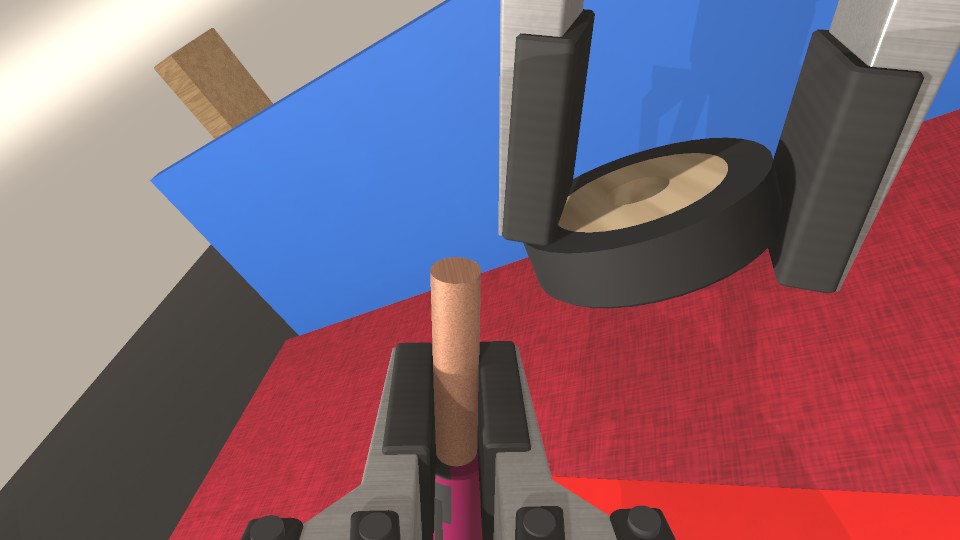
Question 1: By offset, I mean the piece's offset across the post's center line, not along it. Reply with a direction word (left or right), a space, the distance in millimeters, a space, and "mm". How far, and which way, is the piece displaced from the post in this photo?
right 34 mm
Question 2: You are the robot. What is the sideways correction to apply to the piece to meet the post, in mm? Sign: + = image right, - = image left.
-34 mm
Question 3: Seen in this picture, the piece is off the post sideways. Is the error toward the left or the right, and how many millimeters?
Toward the right, 34 mm
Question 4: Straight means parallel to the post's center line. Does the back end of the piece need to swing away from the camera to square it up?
No
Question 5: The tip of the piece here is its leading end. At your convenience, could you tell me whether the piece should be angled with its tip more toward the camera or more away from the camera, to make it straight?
Away
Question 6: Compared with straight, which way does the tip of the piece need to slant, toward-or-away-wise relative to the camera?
Away from the camera
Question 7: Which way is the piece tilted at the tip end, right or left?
Right
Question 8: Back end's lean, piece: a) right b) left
b
